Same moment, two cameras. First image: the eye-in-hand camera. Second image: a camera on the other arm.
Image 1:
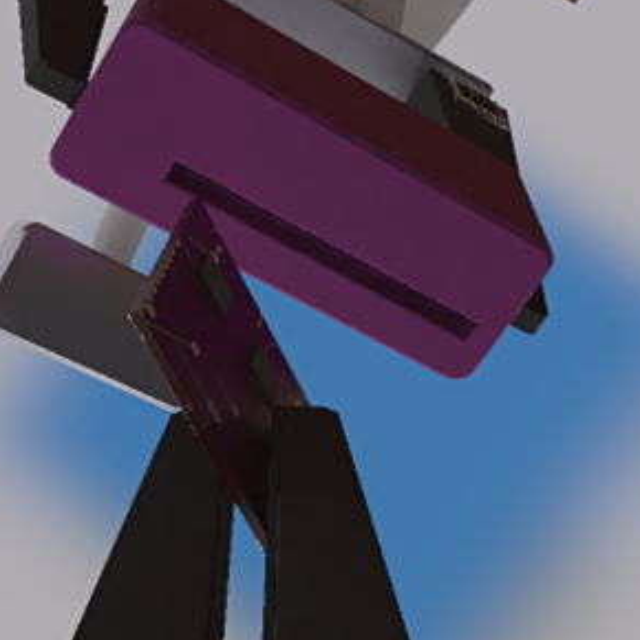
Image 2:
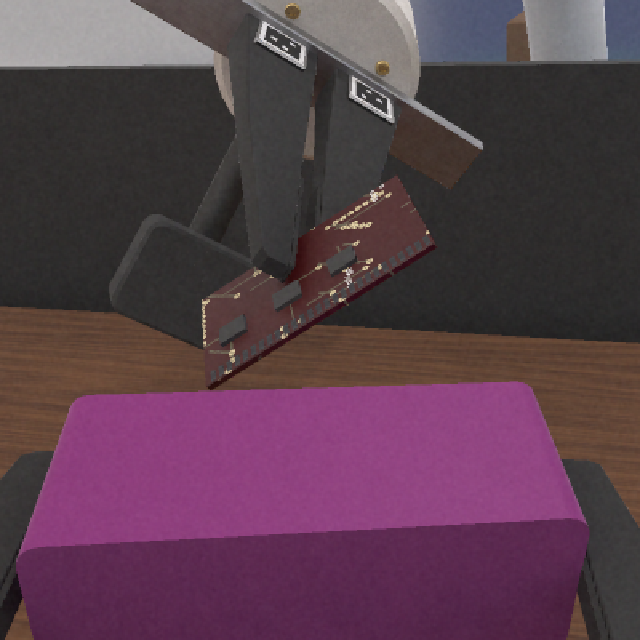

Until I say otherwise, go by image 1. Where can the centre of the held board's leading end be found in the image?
[284, 365]
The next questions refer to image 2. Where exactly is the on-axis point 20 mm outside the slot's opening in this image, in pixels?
[339, 364]
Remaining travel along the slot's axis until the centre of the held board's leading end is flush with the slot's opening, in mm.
28 mm
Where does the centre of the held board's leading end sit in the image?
[320, 318]
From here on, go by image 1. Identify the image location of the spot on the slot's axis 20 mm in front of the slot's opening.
[328, 315]
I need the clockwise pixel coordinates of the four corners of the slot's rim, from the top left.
[175, 161], [478, 324], [466, 340], [164, 180]
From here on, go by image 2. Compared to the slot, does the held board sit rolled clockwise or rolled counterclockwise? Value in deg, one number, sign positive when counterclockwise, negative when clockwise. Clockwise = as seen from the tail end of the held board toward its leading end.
-33
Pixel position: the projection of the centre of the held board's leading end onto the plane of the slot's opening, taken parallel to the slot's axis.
[325, 401]
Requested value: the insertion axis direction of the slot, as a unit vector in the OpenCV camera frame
[0.13, 0.50, -0.86]
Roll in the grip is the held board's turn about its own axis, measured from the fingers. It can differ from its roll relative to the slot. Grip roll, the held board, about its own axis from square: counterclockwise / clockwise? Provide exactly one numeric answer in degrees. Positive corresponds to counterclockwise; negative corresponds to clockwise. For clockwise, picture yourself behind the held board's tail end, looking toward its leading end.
26
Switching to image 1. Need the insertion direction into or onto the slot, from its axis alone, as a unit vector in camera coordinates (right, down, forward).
[-0.06, -0.36, 0.93]
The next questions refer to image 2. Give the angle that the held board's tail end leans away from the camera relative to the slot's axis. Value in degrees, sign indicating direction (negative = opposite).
0
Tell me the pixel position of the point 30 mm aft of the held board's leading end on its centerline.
[302, 249]
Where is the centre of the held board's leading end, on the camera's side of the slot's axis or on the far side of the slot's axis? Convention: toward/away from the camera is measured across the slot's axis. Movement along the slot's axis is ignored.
Camera's side
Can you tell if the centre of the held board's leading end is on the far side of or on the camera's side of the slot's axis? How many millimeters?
Camera's side, 7 mm
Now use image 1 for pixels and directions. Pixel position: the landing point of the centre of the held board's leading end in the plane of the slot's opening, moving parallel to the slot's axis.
[287, 274]
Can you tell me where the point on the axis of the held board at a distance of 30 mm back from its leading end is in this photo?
[254, 489]
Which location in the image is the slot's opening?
[326, 254]
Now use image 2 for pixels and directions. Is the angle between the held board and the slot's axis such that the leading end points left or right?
Right
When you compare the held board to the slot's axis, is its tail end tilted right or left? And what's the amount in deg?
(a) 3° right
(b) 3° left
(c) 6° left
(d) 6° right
c
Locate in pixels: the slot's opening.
[345, 429]
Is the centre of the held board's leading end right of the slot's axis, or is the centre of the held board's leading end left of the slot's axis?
Left
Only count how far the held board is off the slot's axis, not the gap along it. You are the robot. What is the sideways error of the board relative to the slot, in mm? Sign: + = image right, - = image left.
-3 mm
